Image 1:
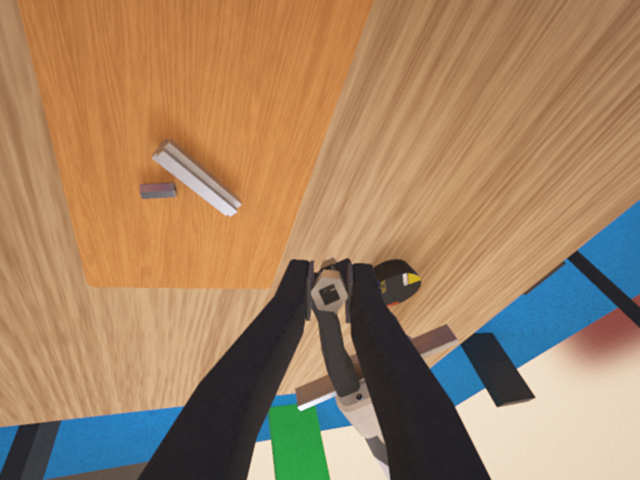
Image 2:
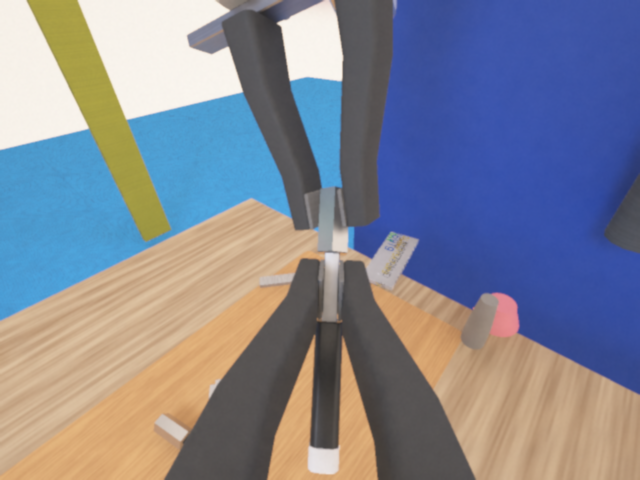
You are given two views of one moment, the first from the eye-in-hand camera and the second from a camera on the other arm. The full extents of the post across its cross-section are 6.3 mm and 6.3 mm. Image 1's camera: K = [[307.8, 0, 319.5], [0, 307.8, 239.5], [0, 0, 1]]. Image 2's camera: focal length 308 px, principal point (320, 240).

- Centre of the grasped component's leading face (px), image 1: (329, 283)
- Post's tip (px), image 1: (329, 283)
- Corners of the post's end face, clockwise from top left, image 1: (321, 280), (333, 274), (338, 286), (326, 292)
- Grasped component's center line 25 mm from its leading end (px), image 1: (329, 293)
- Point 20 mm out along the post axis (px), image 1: (329, 291)
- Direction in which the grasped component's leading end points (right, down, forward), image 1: [0.04, -0.01, 1.00]
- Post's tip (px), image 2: (332, 254)
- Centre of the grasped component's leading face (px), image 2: (332, 253)
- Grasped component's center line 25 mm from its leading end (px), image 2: (334, 199)
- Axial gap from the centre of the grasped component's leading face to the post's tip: 0.2 mm
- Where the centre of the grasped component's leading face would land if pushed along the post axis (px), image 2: (332, 254)
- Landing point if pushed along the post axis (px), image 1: (329, 283)

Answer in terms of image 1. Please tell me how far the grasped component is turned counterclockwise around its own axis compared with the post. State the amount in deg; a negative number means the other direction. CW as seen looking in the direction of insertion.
0
